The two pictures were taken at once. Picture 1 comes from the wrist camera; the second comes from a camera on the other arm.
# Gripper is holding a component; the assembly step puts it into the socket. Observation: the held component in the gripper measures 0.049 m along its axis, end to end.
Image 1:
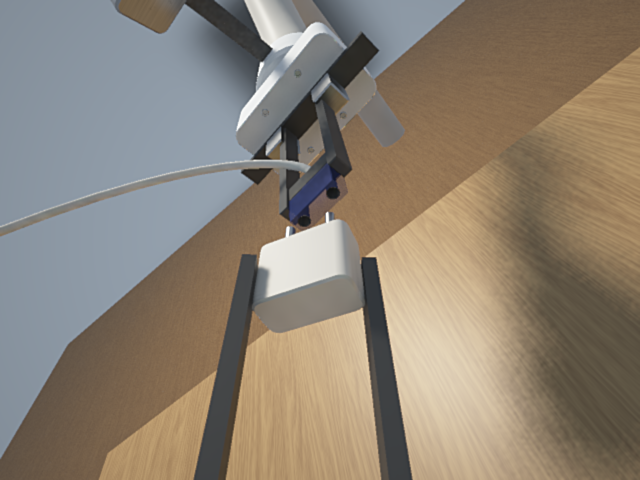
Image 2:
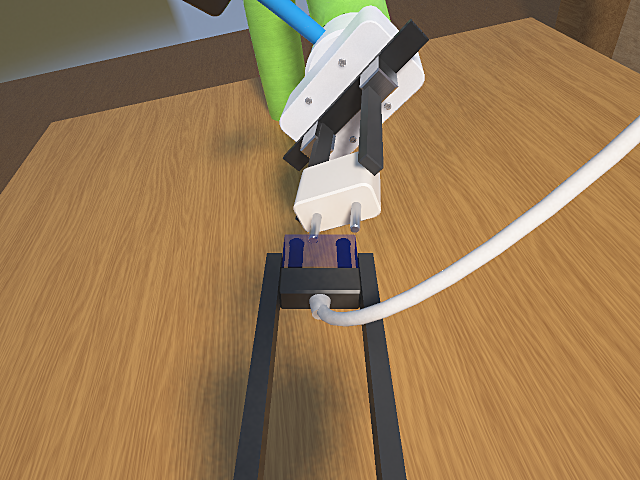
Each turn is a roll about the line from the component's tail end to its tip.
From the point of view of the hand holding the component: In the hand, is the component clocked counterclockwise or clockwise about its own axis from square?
counterclockwise
